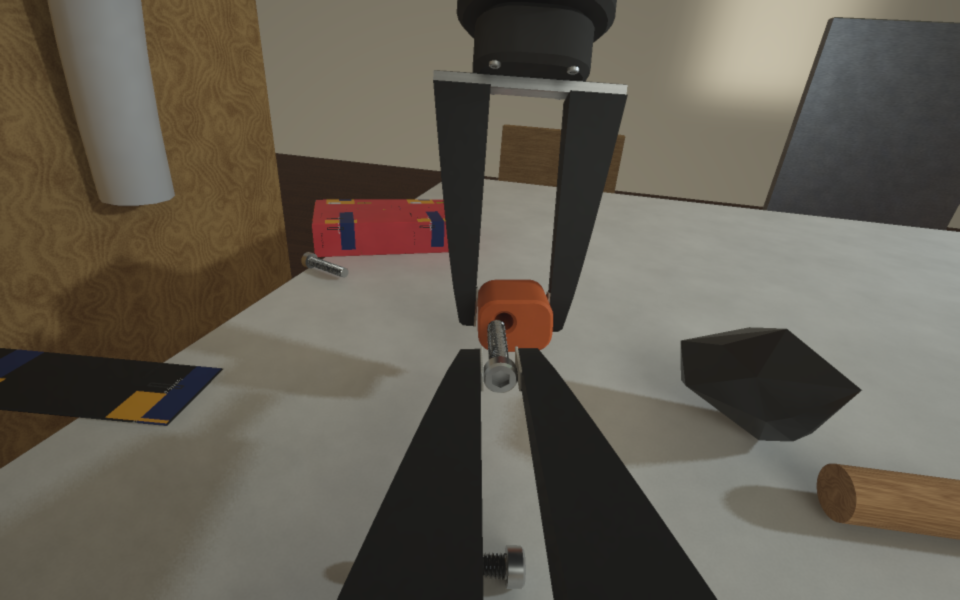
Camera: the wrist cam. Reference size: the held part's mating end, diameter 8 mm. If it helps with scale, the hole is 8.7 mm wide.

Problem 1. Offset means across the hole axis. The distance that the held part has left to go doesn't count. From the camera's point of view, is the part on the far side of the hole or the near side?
The far side
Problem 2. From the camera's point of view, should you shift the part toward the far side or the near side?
The near side
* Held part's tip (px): [496, 327]
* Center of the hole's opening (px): [503, 322]
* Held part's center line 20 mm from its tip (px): [497, 348]
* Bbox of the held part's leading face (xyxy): [487, 319, 504, 335]
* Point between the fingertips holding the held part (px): [498, 355]
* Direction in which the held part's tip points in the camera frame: [-0.01, -0.36, 0.93]
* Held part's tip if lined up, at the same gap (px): [504, 325]
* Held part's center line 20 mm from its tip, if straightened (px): [497, 348]
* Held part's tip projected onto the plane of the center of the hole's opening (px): [495, 325]
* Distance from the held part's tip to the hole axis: 3.9 mm
